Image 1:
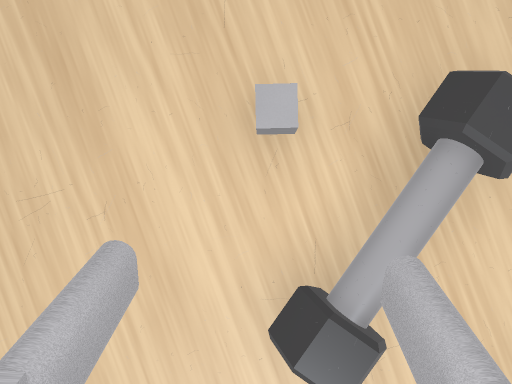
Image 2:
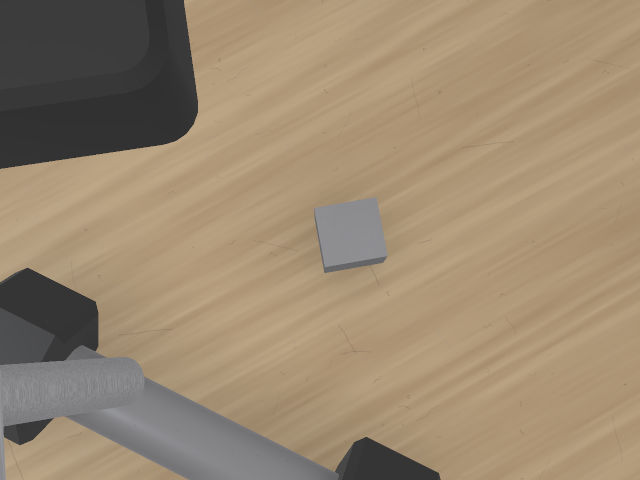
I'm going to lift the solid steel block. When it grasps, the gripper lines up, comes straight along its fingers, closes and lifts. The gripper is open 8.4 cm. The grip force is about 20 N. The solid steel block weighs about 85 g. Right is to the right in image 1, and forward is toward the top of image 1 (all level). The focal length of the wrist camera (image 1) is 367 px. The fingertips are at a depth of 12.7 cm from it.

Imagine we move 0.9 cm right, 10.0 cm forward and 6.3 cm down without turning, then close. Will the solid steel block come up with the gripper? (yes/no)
no

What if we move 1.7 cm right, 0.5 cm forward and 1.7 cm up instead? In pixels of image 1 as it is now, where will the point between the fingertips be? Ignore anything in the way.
(315, 271)

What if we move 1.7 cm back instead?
(259, 324)

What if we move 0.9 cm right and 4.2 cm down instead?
(280, 254)

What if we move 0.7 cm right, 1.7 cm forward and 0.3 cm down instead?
(278, 225)

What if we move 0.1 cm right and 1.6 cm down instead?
(262, 266)

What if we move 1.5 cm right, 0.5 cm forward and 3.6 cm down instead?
(293, 244)

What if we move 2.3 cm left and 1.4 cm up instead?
(183, 286)

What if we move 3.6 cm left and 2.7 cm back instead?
(156, 353)
